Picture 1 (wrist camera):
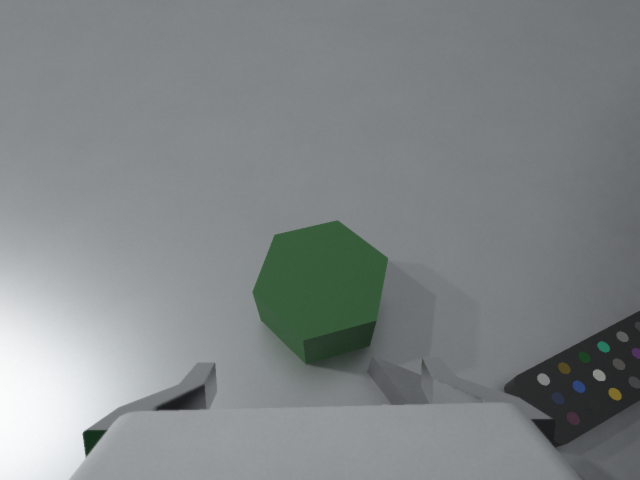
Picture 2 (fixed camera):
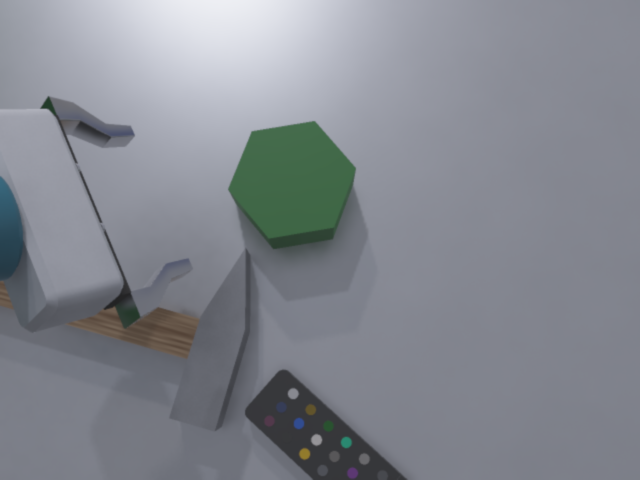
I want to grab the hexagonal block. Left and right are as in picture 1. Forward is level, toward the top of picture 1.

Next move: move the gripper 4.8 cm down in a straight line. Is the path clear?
Yes
